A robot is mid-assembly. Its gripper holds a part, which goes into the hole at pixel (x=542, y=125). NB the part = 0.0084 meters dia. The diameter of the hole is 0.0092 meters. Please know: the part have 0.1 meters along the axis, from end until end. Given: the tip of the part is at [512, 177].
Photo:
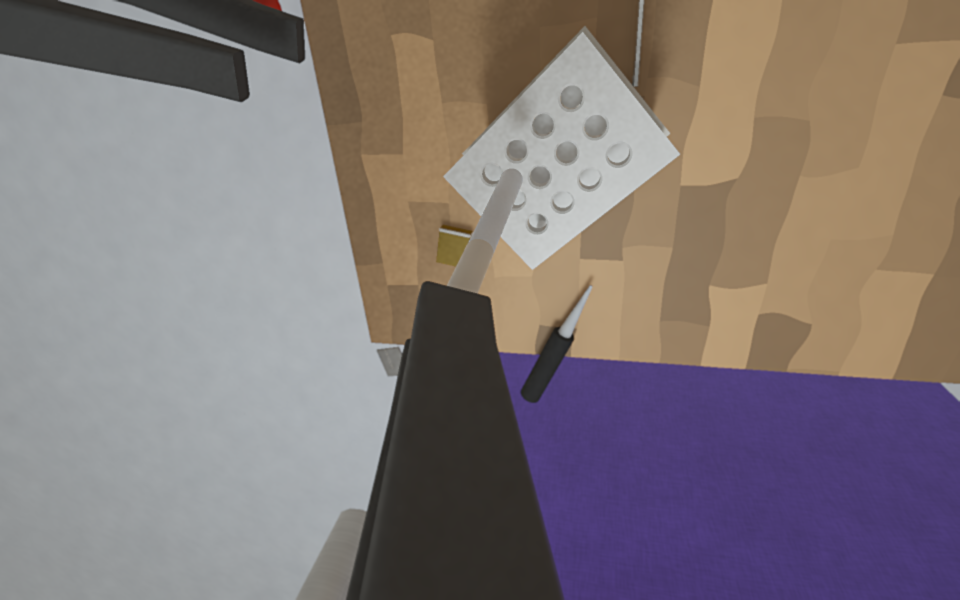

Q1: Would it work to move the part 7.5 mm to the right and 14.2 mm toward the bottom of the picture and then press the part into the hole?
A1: No. That move goes the wrong way. Tilt the part's tail end 3° to the right and 11° toward the top of the picture, pivoting on its tip. Move the part 7.5 mm to the right and 14.2 mm toward the top of the picture. Then push it straight in.
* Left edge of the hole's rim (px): [531, 125]
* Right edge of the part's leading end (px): [522, 178]
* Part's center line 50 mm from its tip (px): [479, 251]
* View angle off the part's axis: 28°
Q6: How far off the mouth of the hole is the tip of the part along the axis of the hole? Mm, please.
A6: Hard to tell when looking along the axis: probably 21 to 43 mm. A look from the side would help.
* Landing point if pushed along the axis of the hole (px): [523, 158]
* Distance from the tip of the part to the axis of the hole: 16.1 mm
